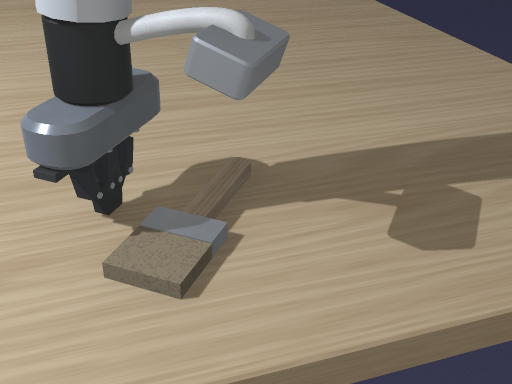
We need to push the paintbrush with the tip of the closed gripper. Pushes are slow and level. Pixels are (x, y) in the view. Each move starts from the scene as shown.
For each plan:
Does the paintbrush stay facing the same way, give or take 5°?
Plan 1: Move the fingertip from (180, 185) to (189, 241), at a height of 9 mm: Yes
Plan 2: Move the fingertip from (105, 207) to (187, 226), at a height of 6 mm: Yes
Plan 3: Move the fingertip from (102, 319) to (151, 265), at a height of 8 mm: Yes
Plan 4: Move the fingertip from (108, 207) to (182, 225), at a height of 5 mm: Yes
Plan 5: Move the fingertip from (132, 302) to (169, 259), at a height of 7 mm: Yes
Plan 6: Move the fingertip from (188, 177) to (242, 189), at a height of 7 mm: No
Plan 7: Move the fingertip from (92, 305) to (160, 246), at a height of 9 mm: Yes
